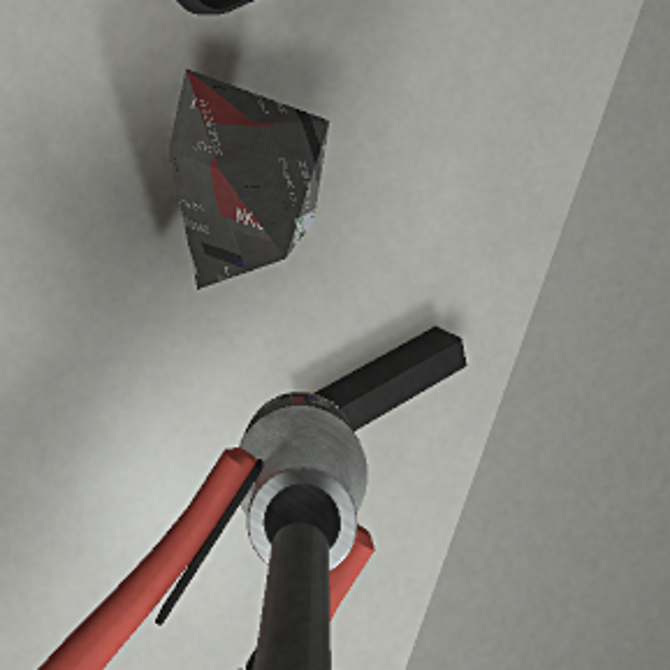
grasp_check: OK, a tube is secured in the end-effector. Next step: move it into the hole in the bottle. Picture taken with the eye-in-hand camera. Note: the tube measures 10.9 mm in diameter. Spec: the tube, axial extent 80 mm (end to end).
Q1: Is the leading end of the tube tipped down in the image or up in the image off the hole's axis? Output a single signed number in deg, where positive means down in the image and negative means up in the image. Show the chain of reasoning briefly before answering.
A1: Leading end at (300, 550)
30 mm back along its center line: (294, 634)
If it were straight, that would be at (301, 604)
The difference has a component of 30.5 px down in the image
At about 6.67 px/mm, that's 30.5 / 6.67 = 4.6 mm
Its back end leans asin(4.6 / 30) = 9° that way, so its leading end points up in the image
Answer: -9
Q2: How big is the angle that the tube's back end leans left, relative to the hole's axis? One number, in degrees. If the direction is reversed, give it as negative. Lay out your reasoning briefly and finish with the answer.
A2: Leading end at (300, 550)
30 mm back along its center line: (294, 634)
If it were straight, that would be at (301, 604)
The difference has a component of 6.7 px left
At about 6.63 px/mm, that's 6.7 / 6.63 = 1.0 mm
Its back end leans asin(1.0 / 30) = 2° that way, so its leading end points right
Answer: +2
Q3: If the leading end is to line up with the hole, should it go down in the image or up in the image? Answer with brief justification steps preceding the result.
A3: Leading end at (300, 550), hole at (302, 522)
Gap along the axis ≈ 11.1 mm
Pushed straight in, it lands at (299, 534)
Its miss has a component of 12.4 px down in the image
Scale that way ≈ 5.02 px/mm
Offset = 12.4 / 5.02 = 2.5 mm
Answer: up
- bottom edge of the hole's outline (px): (302, 561)
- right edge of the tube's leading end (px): (329, 550)
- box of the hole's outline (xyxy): [263, 483, 340, 561]
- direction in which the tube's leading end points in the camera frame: [0.05, -0.13, 0.99]
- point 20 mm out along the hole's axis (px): (303, 549)
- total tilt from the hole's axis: 9 degrees
